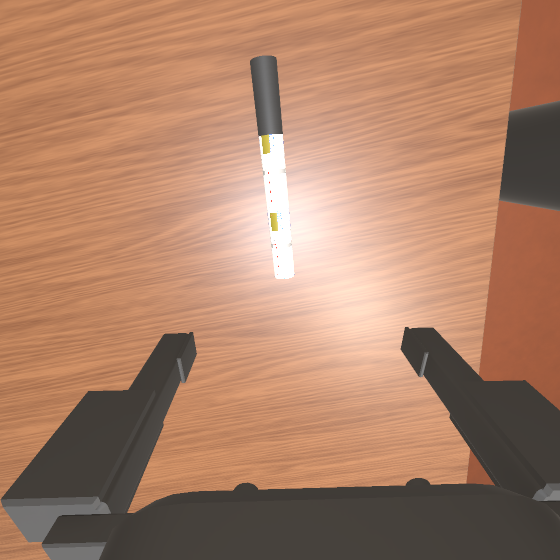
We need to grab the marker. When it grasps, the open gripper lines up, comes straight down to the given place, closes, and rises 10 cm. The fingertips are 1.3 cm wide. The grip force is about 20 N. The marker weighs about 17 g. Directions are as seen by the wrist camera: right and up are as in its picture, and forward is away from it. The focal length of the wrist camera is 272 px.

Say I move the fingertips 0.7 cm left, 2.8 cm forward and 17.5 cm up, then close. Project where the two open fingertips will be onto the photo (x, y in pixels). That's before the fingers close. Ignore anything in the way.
(197, 32) and (368, 30)

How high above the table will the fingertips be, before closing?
0.6 cm

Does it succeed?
No

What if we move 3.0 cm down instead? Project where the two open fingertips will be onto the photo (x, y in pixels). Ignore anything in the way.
(195, 406) and (402, 401)

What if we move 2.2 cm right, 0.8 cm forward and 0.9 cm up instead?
(243, 321) and (438, 316)

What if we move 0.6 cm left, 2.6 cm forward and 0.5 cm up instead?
(198, 324) and (371, 320)

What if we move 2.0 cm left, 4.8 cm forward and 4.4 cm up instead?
(188, 258) and (339, 255)

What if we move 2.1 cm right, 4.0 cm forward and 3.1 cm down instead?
(248, 378) and (406, 374)

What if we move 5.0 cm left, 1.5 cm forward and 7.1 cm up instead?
(110, 203) and (297, 200)

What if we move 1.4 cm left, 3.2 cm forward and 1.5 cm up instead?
(188, 305) and (355, 301)

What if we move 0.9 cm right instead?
(213, 342) and (419, 338)
